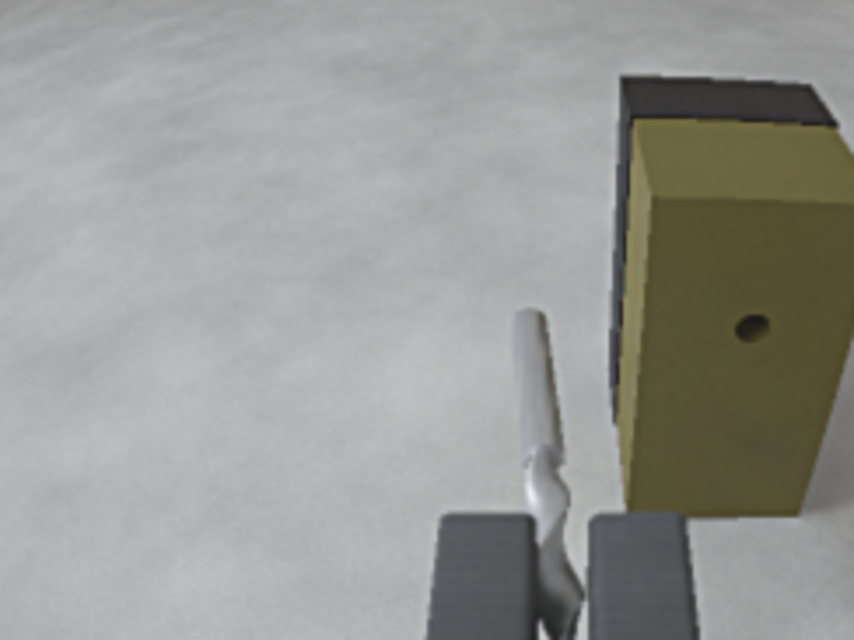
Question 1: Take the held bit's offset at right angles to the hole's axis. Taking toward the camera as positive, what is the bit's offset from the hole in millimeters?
16.2 mm
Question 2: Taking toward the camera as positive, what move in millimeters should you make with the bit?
-16.2 mm
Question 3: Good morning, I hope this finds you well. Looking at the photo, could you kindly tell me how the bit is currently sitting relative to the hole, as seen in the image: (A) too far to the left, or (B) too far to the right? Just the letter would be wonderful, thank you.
A
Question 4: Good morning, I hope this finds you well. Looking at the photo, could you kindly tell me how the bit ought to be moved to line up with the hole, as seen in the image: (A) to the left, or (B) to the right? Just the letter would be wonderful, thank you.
B
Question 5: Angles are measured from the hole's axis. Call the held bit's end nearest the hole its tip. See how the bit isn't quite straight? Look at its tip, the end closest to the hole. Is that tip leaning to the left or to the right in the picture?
Left
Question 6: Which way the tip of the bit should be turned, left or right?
It should be turned to the right.
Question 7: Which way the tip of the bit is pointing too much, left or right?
It points too much to the left.
